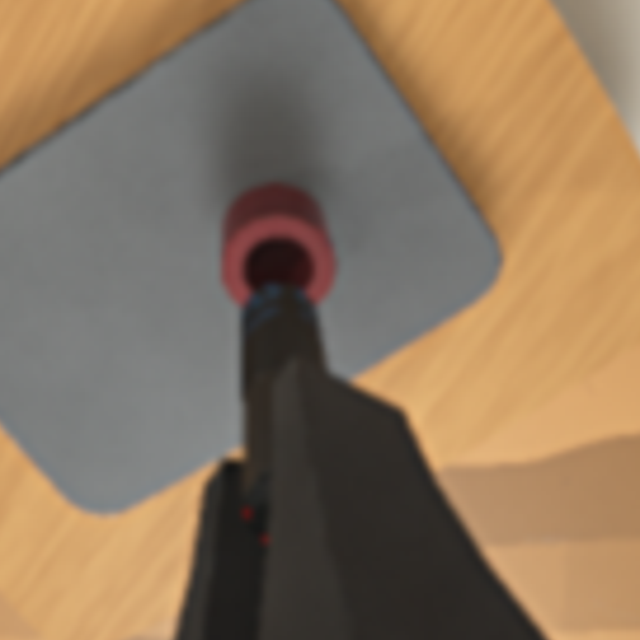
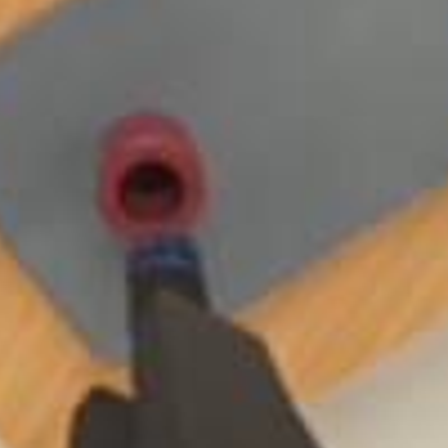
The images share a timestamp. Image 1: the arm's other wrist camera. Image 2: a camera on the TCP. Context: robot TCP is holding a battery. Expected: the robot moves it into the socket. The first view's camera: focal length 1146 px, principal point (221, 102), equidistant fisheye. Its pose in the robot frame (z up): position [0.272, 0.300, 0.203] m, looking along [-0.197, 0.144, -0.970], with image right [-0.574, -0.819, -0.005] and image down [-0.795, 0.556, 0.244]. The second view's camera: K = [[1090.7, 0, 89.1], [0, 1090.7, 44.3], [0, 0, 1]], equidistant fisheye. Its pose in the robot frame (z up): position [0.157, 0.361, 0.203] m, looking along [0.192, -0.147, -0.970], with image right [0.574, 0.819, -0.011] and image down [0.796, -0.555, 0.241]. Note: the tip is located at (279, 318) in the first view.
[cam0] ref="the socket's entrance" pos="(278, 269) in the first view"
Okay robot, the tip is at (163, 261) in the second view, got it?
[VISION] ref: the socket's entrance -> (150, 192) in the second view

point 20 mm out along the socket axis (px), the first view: (284, 326)
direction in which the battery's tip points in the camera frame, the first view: [0.00, -0.24, 0.97]
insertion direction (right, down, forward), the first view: [0.00, -0.24, 0.97]
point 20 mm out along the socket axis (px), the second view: (156, 245)
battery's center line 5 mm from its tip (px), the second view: (165, 277)
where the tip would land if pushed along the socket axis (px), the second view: (156, 203)
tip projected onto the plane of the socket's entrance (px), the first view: (273, 258)
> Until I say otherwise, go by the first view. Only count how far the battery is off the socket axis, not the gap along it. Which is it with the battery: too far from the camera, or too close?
Too close to the camera, 1.9 mm.
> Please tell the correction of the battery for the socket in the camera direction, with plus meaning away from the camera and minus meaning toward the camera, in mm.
+1.9 mm
